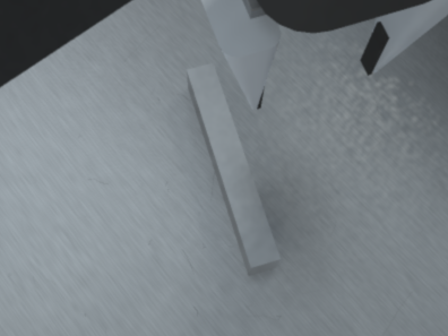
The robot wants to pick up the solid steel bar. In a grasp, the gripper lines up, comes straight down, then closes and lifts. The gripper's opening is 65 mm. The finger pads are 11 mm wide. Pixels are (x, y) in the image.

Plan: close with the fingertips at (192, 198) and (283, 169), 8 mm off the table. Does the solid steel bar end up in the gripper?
Yes
